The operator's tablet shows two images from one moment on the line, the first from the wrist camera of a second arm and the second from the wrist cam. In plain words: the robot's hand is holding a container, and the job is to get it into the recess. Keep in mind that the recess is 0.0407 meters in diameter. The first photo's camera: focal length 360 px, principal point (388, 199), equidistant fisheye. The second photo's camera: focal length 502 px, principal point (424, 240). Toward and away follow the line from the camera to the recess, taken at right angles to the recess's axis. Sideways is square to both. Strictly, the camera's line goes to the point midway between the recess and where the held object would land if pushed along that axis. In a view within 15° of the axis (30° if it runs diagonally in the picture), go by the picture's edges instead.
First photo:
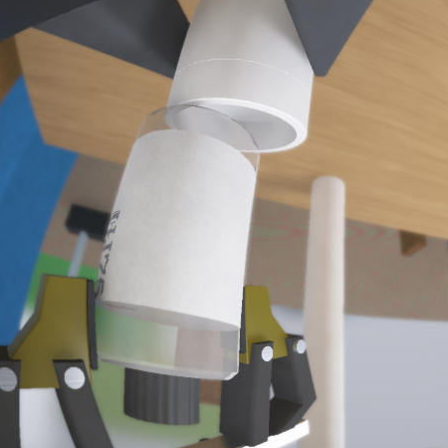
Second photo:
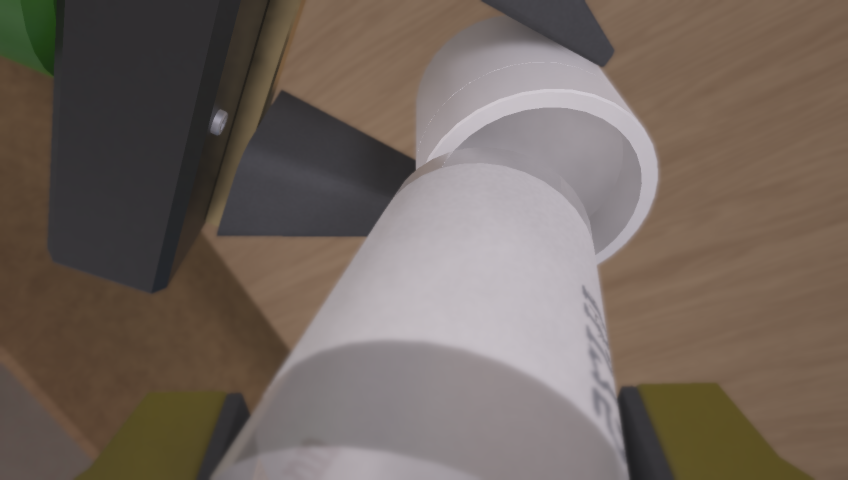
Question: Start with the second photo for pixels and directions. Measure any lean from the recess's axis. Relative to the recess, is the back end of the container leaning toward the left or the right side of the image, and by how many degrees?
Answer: Toward the left side, 10 degrees

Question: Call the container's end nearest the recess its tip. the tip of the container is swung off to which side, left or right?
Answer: right

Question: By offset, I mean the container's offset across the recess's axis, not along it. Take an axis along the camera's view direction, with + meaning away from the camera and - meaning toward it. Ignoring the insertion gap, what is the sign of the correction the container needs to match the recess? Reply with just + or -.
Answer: -

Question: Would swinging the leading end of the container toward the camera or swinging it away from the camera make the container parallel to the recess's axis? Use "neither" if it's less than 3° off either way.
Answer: toward

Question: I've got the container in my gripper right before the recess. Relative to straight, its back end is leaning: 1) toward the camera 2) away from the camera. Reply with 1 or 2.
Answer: 1
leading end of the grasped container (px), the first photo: (199, 142)
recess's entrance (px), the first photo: (234, 130)
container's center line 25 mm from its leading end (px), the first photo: (181, 217)
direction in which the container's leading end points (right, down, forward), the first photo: [-0.04, -0.89, 0.45]
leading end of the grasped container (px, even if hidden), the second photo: (485, 240)
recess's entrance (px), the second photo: (534, 203)
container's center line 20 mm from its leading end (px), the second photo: (471, 301)
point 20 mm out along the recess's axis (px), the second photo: (556, 274)
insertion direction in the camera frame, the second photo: [-0.01, -0.64, 0.77]
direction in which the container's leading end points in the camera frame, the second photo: [0.21, -0.48, 0.85]
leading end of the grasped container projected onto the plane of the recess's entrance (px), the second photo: (482, 221)
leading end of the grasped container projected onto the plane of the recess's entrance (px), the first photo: (203, 123)
